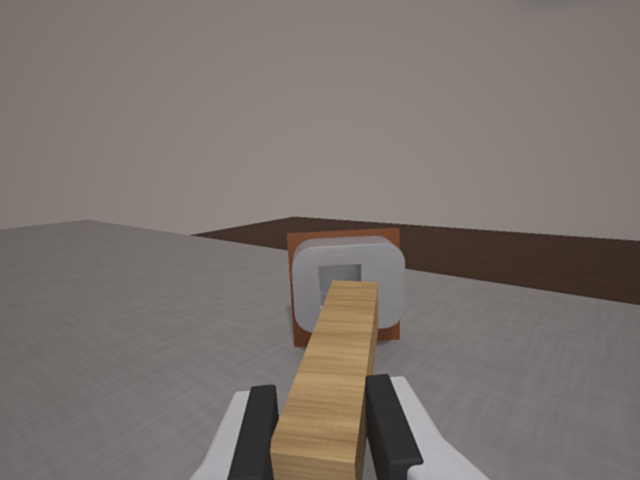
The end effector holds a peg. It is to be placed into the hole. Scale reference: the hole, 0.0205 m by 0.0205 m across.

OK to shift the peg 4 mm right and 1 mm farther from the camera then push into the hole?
Not yet. That move goes the wrong way. Swing the peg's back end 17 deg right and 5 deg closer to the camera, pivoting on its tip. Move the peg 4 mm left and 1 mm farther from the camera. Then slide it straight in.
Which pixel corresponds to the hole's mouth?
(340, 285)
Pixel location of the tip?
(355, 301)
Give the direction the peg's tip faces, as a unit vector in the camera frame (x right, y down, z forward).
[0.18, -0.36, 0.92]
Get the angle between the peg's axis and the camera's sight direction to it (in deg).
32 deg
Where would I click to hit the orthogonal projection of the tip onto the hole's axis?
(347, 307)
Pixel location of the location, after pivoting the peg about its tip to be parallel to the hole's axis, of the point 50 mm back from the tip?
(380, 366)
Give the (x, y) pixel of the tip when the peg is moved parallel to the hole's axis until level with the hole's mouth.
(348, 280)
